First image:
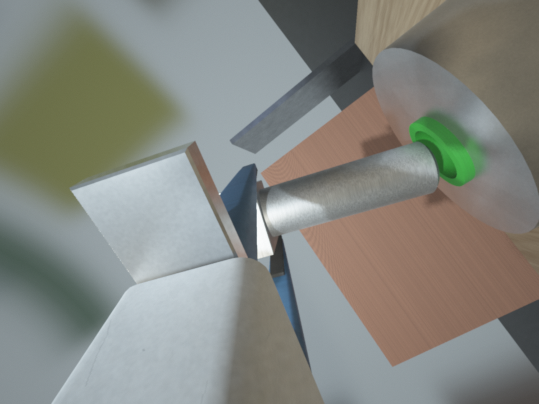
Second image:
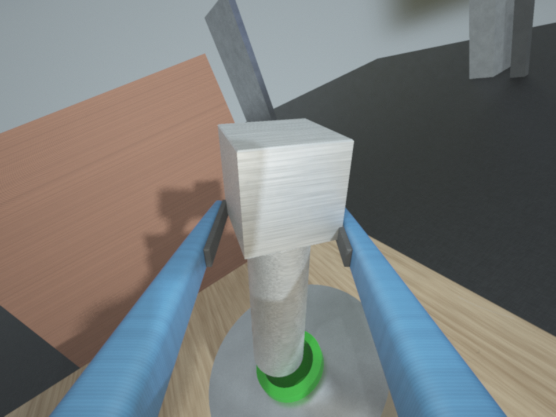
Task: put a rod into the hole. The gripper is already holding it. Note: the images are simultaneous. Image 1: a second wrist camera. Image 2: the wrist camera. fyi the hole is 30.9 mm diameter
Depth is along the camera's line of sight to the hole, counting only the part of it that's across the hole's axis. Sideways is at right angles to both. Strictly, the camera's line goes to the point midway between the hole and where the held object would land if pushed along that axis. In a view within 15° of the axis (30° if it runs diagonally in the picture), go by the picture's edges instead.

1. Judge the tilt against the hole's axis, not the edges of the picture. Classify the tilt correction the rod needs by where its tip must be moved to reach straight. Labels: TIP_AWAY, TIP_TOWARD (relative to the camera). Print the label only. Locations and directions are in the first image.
TIP_TOWARD

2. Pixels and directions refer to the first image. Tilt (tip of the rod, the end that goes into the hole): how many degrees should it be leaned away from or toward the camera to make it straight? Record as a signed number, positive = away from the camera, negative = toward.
-10°

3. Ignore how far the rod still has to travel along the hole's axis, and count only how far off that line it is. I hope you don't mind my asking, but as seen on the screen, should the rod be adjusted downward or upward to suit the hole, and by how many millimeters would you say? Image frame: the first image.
Upward, 2.8 mm

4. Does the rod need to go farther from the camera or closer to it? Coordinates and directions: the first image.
Closer to the camera, by 3.1 mm.

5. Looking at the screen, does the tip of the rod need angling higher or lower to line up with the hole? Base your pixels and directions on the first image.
Higher

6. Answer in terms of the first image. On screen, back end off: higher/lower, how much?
Higher, 17°

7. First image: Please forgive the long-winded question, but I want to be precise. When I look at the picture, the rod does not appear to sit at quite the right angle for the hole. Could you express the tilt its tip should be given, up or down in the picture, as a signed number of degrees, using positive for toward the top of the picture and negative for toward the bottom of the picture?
+17°
